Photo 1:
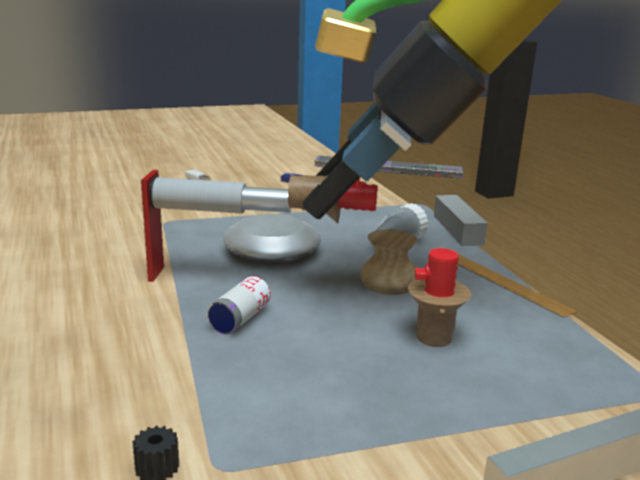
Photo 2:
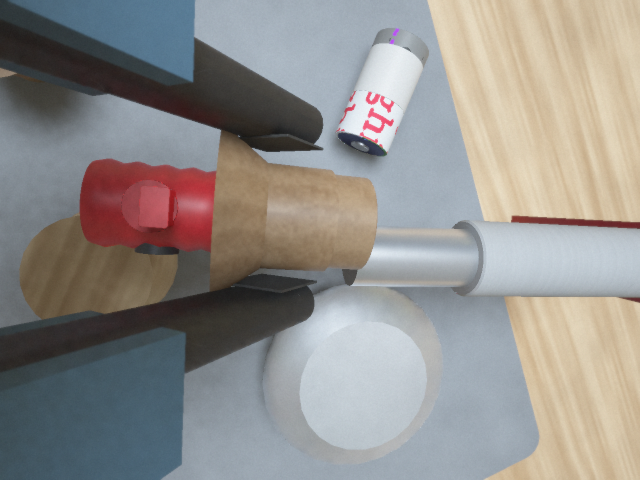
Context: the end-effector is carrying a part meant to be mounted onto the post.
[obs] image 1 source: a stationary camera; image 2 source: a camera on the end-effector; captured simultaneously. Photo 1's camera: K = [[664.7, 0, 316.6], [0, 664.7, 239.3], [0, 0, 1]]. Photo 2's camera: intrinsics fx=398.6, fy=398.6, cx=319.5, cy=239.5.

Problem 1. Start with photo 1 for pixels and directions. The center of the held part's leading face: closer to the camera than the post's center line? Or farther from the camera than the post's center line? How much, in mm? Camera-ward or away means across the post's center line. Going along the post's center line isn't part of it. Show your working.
Photo 1: leading end at x=290, y=191, post at x=291, y=201
Photo 2: leading end at x=361, y=224, post at x=349, y=254
Let g be the gap along the axis, d the offset away from photo 1's camera, and s the offset downward in photo 1
s ≈ -7.6 mm
In photo 1 it looks -1.0 mm out along the axis: 0.99 g + 0.12 d = -1.0
In photo 2 it looks -8.8 mm across the axis (down is positive): 0.9 d - 0.44 s = -8.8
Solving: g = 0.6 mm, d = -13.5 mm
Answer: closer, 13.5 mm
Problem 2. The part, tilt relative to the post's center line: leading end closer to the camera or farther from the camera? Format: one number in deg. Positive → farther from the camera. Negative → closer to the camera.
2
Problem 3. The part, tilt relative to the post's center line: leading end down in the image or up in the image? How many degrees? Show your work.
Leading end at x=290, y=191
50 mm back along its center line: x=353, y=196
If it were straight, that would be at x=353, y=195
The difference has a component of 0.7 px down in the image
At about 1.28 px/mm, that's 0.7 / 1.28 = 0.5 mm
Its back end leans asin(0.5 / 50) = 1° that way, so its leading end points up in the image
Answer: up, 1 deg
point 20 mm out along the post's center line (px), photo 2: x=285, y=253
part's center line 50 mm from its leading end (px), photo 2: x=174, y=208
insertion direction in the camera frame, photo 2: [0.98, 0.03, 0.21]
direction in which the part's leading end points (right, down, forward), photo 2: [0.97, 0.07, 0.22]
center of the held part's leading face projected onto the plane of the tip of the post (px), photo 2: x=363, y=224
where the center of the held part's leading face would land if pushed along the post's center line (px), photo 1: x=289, y=191
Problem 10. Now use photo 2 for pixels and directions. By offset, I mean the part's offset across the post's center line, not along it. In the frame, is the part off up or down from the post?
up
